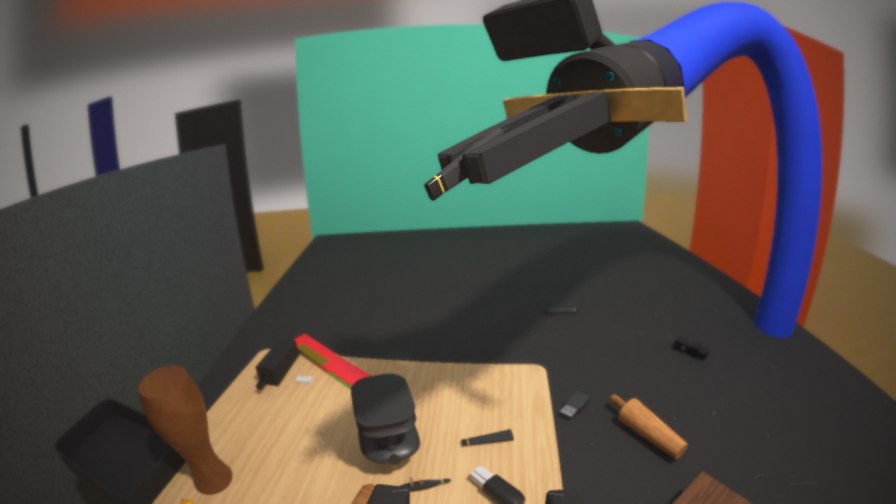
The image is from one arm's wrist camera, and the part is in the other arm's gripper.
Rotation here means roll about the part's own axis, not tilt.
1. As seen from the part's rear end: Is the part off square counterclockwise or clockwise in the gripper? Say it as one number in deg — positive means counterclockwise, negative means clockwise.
+1
